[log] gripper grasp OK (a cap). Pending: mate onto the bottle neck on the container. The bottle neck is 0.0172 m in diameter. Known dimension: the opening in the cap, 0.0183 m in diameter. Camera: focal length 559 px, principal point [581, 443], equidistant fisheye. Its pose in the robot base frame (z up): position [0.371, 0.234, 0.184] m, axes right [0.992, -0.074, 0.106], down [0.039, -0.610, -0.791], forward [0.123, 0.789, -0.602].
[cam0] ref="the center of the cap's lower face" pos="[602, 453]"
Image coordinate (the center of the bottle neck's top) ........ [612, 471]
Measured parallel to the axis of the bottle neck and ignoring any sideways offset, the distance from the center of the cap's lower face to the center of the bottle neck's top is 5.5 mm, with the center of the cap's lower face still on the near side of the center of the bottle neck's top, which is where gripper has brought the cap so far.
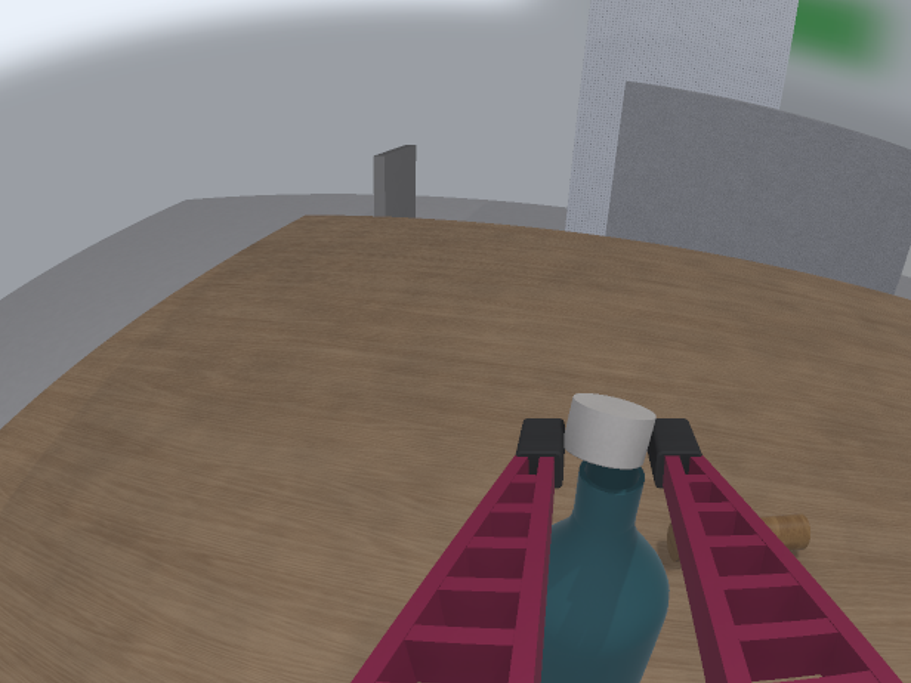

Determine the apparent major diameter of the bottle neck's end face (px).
67 px

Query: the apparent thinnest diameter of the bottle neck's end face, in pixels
42 px

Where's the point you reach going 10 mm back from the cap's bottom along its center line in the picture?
[612, 415]

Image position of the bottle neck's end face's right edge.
[645, 477]

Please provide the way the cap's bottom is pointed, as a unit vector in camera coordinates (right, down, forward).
[-0.22, 0.93, 0.28]

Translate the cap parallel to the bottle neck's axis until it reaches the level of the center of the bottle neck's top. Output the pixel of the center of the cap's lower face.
[600, 470]

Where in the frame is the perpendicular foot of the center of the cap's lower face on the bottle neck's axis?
[615, 455]

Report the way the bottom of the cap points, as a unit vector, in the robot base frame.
[-0.15, -0.33, -0.93]

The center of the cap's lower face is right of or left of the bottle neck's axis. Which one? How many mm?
left, 3.2 mm

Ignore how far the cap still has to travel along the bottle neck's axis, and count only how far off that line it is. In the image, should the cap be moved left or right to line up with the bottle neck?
Right

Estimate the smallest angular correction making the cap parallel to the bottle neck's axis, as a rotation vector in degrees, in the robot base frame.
[19, -9, 0]

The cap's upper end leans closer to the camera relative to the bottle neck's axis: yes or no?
no
